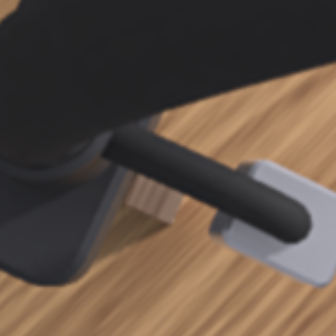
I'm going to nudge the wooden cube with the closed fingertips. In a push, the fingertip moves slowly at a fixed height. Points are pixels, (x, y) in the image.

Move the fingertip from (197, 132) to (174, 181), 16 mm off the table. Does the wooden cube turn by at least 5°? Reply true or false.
true
